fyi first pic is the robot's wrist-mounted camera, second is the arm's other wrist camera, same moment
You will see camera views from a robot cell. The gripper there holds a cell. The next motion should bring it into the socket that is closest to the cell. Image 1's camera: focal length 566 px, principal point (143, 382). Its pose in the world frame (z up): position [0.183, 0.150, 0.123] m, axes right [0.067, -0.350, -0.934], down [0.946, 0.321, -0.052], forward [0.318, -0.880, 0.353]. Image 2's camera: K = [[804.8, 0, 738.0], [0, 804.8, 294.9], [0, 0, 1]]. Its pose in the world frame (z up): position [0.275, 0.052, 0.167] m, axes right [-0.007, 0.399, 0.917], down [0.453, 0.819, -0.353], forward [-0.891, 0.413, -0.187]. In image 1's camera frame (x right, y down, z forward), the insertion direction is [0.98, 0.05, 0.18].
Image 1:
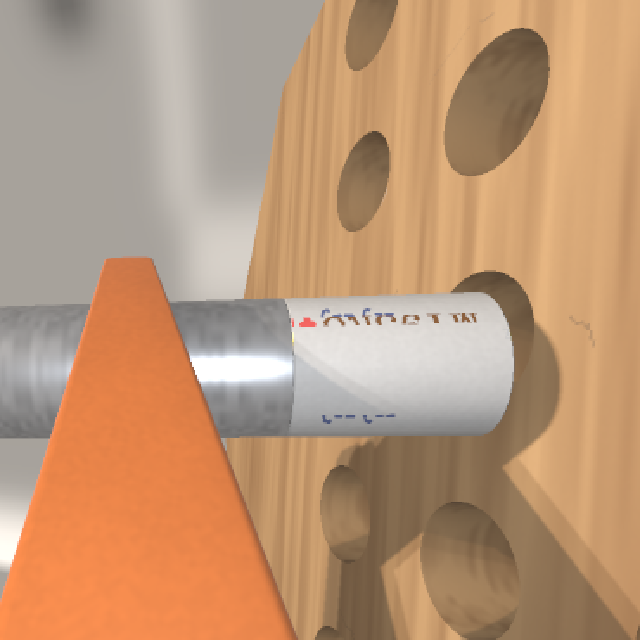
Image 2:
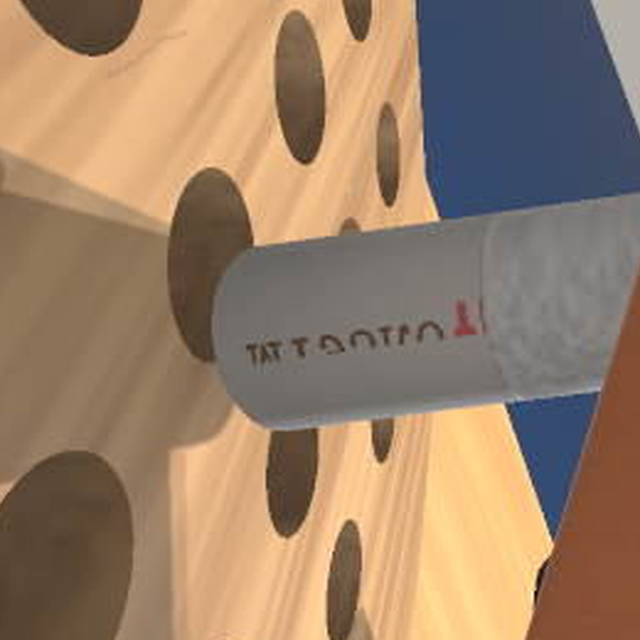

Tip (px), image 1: (477, 364)
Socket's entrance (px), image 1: (477, 338)
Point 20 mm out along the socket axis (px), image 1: (346, 328)
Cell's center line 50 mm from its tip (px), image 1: (93, 371)
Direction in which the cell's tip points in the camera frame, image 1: [1.00, -0.02, -0.10]
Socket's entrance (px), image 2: (216, 265)
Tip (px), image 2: (274, 338)
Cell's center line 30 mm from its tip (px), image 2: (572, 298)
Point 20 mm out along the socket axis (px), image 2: (435, 270)
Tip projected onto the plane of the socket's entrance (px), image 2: (220, 338)
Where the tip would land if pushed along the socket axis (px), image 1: (509, 366)
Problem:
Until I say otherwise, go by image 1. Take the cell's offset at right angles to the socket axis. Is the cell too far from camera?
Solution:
No
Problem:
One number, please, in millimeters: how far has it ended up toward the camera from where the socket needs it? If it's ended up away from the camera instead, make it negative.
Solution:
+6.2 mm
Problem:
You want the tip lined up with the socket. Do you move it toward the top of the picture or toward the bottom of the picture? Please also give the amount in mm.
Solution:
Up, 3.5 mm
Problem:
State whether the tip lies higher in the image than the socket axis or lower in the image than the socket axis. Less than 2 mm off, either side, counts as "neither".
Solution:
Lower
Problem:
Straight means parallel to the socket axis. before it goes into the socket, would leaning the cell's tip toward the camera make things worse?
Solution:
yes
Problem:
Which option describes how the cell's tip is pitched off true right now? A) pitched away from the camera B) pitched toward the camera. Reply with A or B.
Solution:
B
